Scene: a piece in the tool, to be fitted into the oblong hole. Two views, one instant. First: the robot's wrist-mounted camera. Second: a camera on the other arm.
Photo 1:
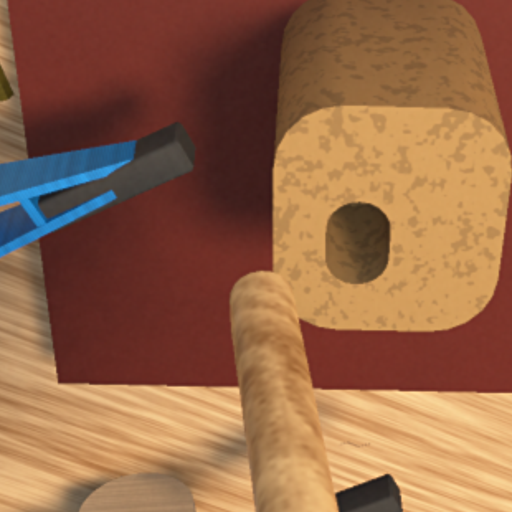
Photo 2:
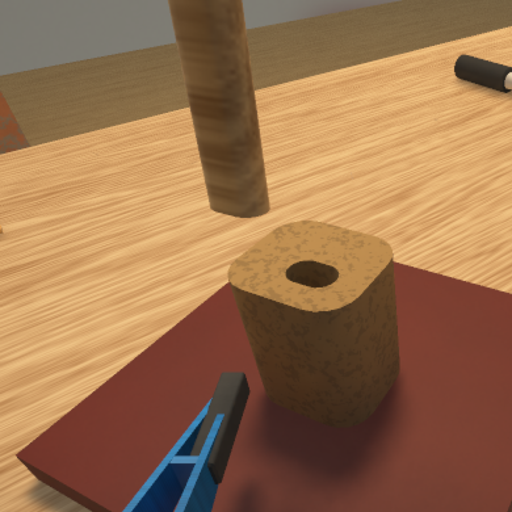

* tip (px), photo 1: x=262, y=312
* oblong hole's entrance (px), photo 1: x=357, y=244
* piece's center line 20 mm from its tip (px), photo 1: x=278, y=408
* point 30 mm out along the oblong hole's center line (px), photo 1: x=362, y=365
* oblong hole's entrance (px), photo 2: x=312, y=273
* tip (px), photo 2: x=240, y=207
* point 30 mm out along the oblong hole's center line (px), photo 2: x=289, y=157
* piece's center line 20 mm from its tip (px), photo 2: x=222, y=102
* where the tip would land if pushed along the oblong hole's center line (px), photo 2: x=266, y=300
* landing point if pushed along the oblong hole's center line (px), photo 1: x=268, y=218

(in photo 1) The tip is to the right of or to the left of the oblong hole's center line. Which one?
left

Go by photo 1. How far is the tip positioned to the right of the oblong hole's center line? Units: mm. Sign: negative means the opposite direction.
-13.0

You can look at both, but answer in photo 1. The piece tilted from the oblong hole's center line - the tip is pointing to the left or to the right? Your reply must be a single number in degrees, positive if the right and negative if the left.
-8

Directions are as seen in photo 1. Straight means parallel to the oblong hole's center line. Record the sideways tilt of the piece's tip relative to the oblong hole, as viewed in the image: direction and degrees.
Left, 8°

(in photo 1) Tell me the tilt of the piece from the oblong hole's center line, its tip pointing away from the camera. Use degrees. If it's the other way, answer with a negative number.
0

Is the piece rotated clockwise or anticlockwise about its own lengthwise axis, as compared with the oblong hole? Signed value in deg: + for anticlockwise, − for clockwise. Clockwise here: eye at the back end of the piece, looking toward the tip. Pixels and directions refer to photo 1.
+1

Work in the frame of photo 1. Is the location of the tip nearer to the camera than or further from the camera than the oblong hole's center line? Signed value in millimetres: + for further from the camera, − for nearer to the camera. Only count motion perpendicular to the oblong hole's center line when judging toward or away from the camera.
-3.9

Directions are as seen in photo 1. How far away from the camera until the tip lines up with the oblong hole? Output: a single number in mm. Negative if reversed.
+3.9
